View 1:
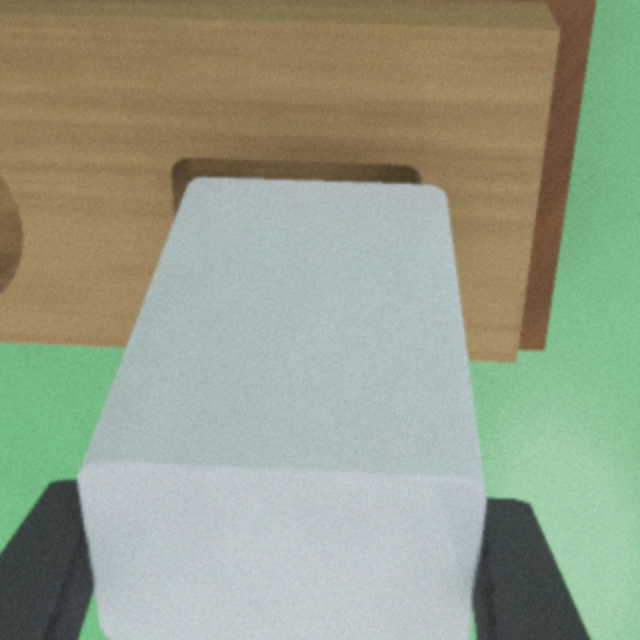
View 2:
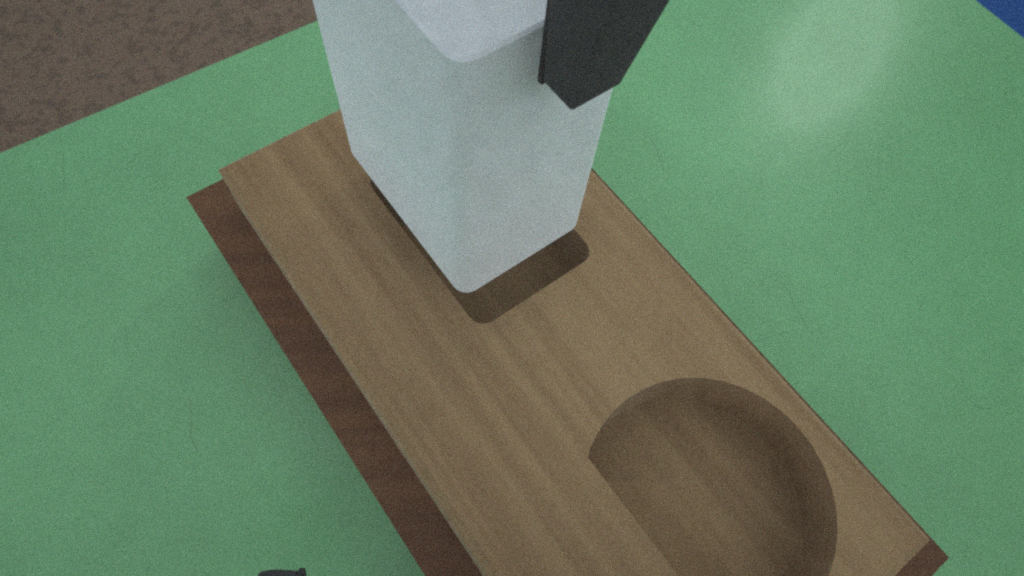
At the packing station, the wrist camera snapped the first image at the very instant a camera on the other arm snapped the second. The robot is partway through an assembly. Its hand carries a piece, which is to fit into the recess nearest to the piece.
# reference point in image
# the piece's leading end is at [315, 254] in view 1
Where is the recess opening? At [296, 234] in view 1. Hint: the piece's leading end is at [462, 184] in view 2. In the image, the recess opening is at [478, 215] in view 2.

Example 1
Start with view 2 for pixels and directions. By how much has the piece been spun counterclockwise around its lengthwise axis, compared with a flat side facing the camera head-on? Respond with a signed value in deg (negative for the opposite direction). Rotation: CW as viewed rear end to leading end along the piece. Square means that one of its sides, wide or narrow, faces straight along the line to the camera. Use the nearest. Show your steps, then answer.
Across its leading end, its midline runs from [403, 217] to [517, 153]
Square to the camera, that would run from [392, 185] to [531, 183]
So it's rolled about 33° counterclockwise
Answer: +33
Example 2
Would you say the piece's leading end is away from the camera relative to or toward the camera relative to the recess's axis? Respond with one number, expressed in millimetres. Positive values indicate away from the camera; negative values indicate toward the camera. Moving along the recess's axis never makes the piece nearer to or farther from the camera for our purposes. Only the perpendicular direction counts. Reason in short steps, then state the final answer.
View 2: leading end at [462, 184], recess at [478, 215]
View 1: leading end at [315, 254], recess at [296, 234]
Let g be the gap along the axis, d the offset away from view 2's camera, and s the offset to the right in view 2
s ≈ -3.6 mm
In view 2 it looks 6.7 mm out along the axis: 0.53 g + 0.85 d + 0.02 s = 6.7
In view 1 it looks 4.1 mm across the axis (right is positive): 0.89 d - 0.46 s = 4.1
Solving: g = 8.4 mm, d = 2.7 mm
Answer: +2.7
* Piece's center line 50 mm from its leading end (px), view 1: [292, 468]
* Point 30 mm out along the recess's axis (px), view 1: [280, 336]
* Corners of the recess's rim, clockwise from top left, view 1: [169, 157], [422, 165], [413, 306], [180, 298]
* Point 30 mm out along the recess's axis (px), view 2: [479, 132]
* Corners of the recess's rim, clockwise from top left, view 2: [364, 177], [477, 117], [595, 254], [479, 329]
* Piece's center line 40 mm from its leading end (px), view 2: [459, 48]
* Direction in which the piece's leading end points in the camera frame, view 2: [-0.06, 0.43, 0.90]
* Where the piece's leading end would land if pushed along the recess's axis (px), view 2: [462, 205]
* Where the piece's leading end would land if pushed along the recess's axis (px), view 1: [318, 229]
